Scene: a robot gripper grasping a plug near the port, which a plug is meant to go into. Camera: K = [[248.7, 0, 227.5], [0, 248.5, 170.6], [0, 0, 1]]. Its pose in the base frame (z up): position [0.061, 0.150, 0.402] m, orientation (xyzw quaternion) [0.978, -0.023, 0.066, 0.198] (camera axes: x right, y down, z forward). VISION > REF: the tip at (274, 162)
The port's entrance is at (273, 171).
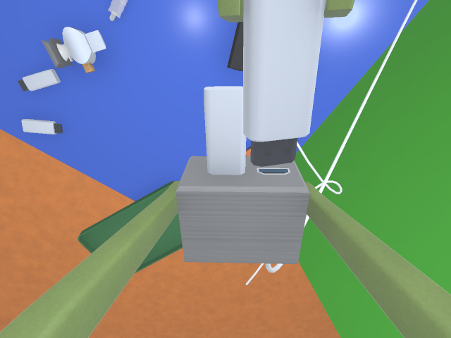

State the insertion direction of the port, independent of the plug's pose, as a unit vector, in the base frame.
[0.00, -1.00, -0.08]
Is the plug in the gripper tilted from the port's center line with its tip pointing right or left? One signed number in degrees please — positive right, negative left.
1
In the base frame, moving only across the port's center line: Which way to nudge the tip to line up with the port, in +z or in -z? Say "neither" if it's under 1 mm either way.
-z
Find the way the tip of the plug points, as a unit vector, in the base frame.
[0.02, -1.00, -0.06]
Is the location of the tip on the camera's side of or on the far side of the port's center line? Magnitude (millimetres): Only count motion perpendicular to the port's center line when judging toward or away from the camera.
Camera's side, 42 mm
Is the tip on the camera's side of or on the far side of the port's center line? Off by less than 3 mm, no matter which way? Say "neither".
Camera's side
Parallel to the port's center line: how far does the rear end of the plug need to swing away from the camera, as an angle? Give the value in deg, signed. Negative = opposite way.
-1
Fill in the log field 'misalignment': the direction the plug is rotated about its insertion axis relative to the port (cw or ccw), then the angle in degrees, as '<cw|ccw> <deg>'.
ccw 16
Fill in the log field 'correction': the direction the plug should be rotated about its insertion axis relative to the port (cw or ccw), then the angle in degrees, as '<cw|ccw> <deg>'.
cw 16
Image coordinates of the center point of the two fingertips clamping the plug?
(282, 16)
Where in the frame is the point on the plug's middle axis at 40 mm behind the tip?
(283, 11)
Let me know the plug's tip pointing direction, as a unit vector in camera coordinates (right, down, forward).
[0.03, 0.89, 0.45]
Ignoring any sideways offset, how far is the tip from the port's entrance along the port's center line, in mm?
25 mm
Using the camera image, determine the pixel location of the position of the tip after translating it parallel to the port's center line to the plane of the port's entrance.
(268, 224)
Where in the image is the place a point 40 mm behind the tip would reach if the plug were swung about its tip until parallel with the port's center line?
(287, 10)
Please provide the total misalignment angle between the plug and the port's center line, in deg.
1 degree
